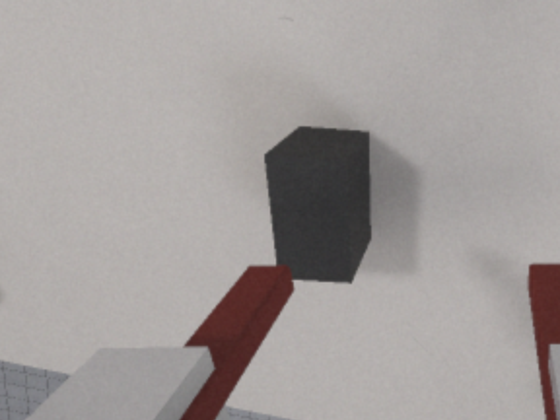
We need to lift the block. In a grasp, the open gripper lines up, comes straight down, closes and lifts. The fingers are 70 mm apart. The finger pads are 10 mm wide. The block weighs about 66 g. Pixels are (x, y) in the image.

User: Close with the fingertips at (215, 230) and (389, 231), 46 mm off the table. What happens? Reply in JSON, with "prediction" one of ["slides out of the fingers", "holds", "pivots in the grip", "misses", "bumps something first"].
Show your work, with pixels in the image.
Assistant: Way in: clear.
Between the pads: nothing. They close 7 mm short of it.
Answer: {"prediction": "misses"}
